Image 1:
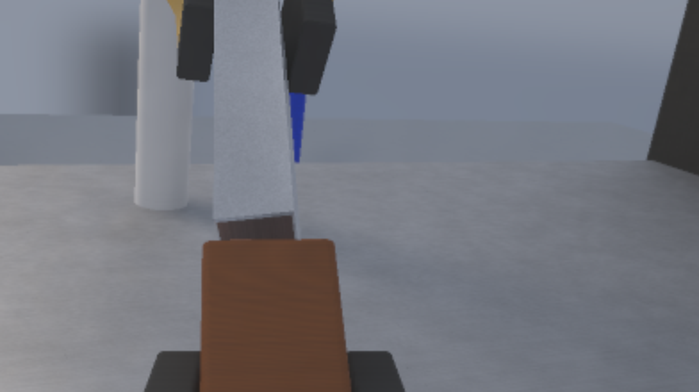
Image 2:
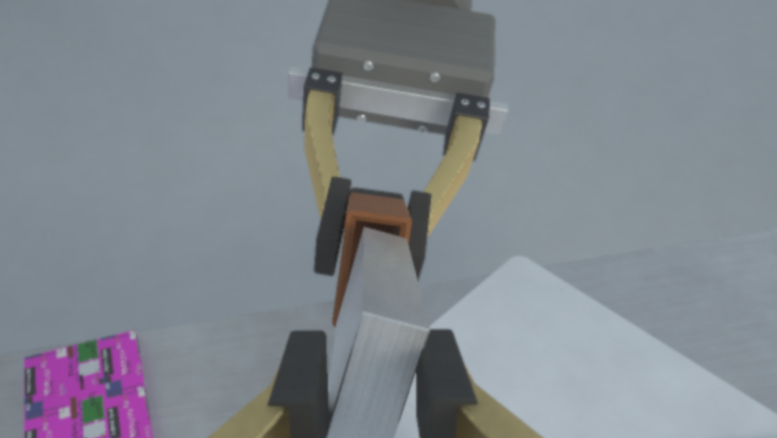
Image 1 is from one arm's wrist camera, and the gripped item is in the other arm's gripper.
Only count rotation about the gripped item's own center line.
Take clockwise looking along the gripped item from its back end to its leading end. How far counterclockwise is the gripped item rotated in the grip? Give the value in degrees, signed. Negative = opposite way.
-17
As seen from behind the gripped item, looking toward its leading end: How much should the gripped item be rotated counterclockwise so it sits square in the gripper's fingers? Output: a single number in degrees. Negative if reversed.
17
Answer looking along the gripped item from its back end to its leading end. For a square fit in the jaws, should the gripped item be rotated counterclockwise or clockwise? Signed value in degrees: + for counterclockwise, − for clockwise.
17
